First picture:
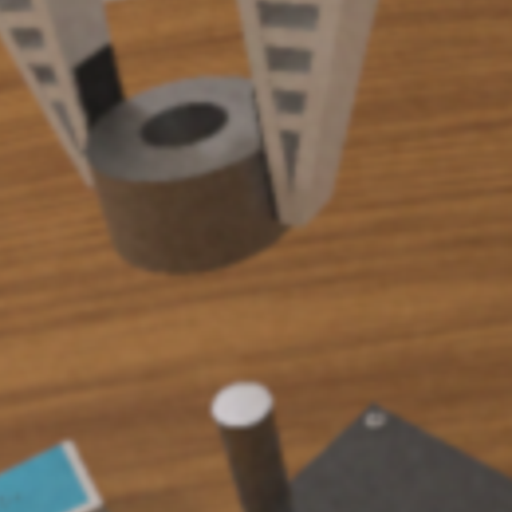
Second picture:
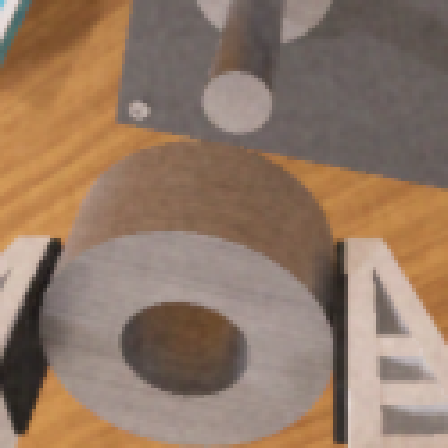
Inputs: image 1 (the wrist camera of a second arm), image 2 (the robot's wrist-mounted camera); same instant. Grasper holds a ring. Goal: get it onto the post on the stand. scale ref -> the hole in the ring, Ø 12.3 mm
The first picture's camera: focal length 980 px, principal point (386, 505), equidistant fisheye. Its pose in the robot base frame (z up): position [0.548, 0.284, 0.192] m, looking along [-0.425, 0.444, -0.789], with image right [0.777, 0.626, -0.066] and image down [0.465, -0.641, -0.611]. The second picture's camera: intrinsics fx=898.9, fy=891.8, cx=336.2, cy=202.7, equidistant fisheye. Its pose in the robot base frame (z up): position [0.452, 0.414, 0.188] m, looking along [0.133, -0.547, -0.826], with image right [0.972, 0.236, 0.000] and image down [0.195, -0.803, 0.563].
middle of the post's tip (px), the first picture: (241, 404)
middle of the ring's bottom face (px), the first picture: (204, 215)
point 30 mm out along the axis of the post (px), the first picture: (207, 265)
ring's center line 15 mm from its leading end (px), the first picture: (184, 127)
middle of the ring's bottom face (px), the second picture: (203, 251)
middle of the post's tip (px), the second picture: (237, 102)
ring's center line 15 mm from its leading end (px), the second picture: (185, 348)
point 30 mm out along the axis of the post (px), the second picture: (213, 224)
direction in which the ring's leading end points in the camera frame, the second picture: [0.00, -0.56, 0.83]
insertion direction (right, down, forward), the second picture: [0.00, -0.56, 0.83]
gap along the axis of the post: 3.77 cm
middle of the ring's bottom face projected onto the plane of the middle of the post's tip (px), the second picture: (236, 90)
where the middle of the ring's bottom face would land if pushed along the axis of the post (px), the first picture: (247, 396)
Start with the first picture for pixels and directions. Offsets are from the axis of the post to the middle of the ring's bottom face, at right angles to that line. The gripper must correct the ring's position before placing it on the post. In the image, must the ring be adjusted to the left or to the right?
To the left
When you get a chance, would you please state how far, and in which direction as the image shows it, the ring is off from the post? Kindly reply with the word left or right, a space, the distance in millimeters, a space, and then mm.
right 1.3 mm
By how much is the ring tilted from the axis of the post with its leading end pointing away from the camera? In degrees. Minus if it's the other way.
0
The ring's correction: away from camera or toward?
Toward the camera.
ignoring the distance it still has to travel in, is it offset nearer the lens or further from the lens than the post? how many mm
further from the lens, 1.5 mm
